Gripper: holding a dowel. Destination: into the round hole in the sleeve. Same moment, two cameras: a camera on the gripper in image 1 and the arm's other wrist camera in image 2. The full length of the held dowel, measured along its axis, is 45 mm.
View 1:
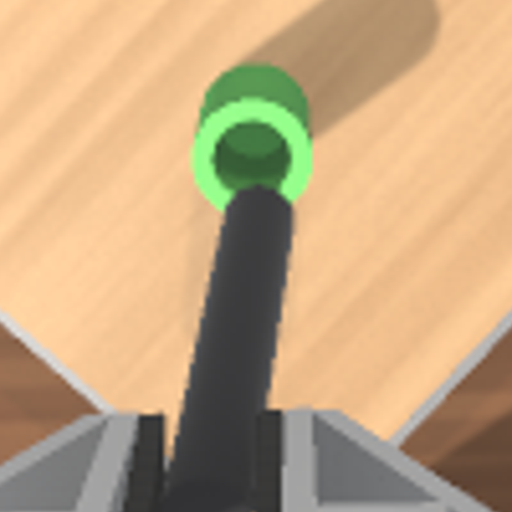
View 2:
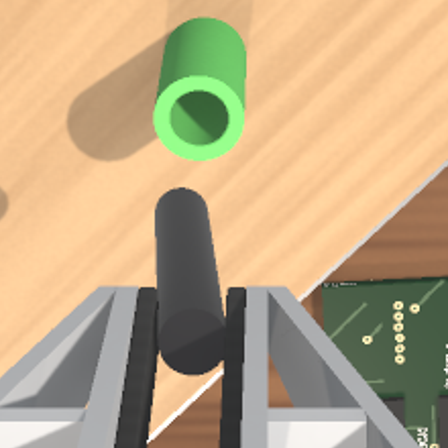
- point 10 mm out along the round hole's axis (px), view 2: (195, 151)
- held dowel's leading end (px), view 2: (181, 213)
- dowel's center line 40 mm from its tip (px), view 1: (211, 478)
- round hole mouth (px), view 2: (199, 118)
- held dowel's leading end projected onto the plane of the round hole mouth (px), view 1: (262, 154)
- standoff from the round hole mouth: 26.1 mm
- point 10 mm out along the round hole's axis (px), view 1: (250, 182)
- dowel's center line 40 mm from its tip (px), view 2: (191, 324)
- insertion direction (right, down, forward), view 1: [-0.02, -0.12, 0.99]
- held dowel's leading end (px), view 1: (259, 218)
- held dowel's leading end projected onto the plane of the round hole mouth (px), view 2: (191, 122)
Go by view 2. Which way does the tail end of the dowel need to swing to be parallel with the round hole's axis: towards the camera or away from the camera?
away
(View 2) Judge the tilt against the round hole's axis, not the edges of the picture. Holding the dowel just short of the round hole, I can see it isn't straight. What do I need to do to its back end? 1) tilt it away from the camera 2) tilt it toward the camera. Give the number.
1
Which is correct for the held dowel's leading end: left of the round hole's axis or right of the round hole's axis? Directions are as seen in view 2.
left
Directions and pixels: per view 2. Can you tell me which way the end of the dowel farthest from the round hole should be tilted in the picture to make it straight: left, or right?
Left
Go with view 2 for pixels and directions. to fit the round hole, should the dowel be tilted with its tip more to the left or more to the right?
right
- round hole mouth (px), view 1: (252, 159)
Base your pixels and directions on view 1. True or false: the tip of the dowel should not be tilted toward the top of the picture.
True
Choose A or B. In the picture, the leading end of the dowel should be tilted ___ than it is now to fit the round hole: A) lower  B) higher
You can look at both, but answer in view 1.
A
